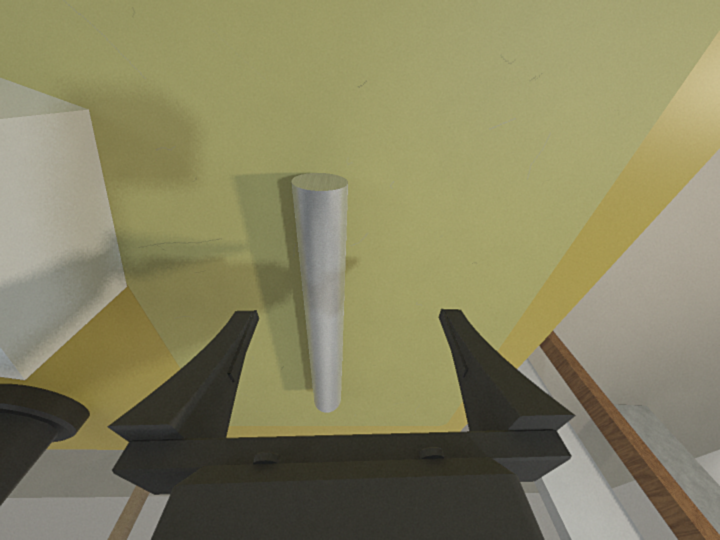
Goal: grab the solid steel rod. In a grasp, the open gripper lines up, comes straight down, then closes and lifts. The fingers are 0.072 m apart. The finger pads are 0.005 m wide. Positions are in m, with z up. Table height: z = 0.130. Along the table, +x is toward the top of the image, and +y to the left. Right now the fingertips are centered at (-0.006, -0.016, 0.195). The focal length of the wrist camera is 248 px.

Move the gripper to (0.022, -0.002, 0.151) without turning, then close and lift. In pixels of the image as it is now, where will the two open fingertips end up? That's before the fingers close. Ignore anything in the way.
(242, 203) and (395, 205)

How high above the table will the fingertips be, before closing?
0.021 m

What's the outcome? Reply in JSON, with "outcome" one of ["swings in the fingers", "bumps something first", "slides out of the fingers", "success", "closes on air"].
{"outcome": "slides out of the fingers"}
